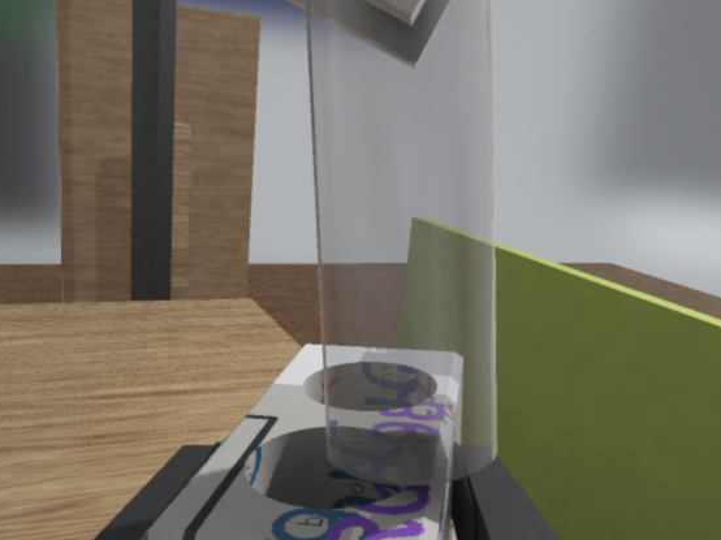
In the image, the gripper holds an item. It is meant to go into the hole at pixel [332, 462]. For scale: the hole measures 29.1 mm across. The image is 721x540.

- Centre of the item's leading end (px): (411, 455)
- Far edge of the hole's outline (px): (336, 426)
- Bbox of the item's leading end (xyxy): [336, 431, 487, 485]
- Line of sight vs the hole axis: 63°
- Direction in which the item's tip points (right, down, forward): [0.04, 0.99, 0.15]
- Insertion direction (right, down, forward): [0.01, 0.96, 0.27]
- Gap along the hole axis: 1.6 mm
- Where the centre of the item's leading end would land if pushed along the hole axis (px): (411, 464)
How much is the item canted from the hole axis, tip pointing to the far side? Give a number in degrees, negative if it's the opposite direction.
-7
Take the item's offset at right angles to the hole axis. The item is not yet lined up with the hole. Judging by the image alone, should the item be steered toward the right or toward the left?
Toward the left
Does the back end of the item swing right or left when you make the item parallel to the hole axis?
Right
